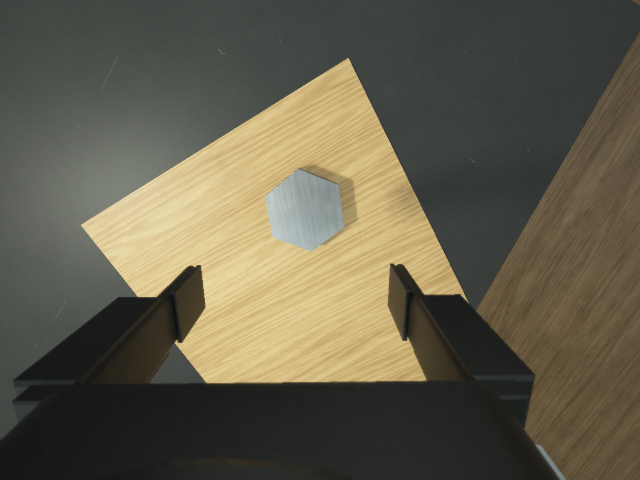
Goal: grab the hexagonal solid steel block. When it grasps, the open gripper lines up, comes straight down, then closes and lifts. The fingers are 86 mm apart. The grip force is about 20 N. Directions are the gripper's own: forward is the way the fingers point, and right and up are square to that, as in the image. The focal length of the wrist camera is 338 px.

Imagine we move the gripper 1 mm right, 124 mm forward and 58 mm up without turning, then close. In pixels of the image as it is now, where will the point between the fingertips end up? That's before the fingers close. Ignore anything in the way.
(305, 150)

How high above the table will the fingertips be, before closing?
8 mm

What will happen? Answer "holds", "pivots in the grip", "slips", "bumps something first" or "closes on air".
closes on air
